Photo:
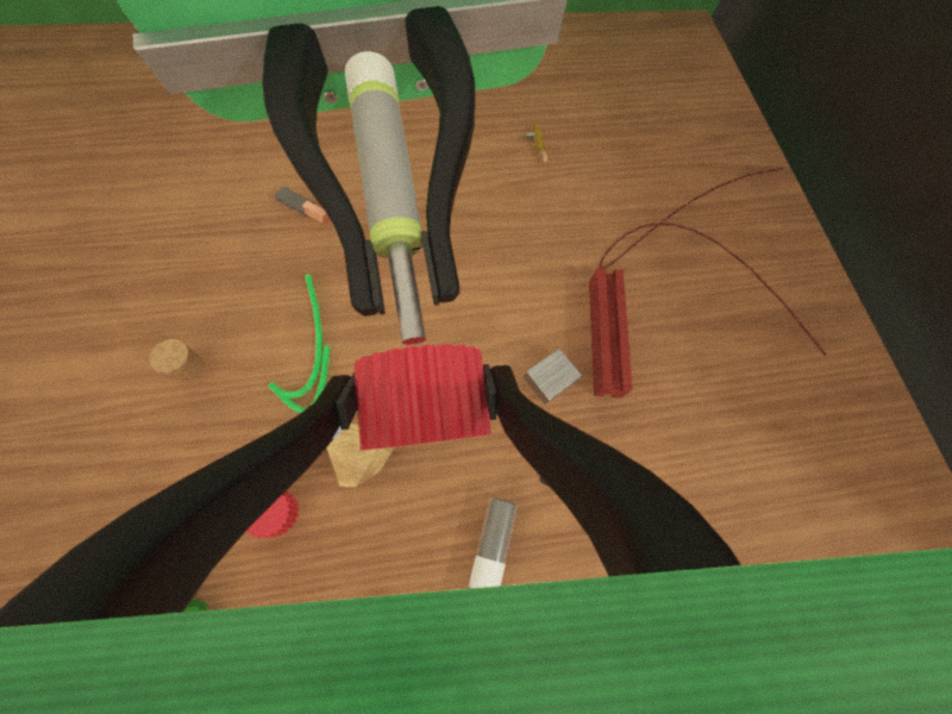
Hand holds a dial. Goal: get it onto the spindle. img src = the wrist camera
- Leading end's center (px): [419, 358]
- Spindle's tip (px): [414, 340]
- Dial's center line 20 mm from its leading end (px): [426, 432]
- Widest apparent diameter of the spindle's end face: 25 px
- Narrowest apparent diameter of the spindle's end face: 7 px
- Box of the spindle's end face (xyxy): [401, 336, 426, 344]
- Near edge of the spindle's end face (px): [413, 337]
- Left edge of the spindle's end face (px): [401, 342]
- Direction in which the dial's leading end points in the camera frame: [-0.12, -0.98, 0.17]
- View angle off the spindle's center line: 73 degrees
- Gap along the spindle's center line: 3.9 mm
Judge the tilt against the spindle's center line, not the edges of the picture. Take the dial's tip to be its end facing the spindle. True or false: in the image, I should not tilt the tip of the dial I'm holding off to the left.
False
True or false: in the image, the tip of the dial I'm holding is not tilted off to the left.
True
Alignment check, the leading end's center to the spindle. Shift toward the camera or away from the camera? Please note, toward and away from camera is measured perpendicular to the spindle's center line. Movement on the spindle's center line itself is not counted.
Toward
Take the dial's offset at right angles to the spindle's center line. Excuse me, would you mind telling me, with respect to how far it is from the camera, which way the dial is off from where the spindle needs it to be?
Too far from the camera
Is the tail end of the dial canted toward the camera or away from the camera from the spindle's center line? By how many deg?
Away, 4 degrees
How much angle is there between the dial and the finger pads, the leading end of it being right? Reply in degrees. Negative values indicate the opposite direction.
-3
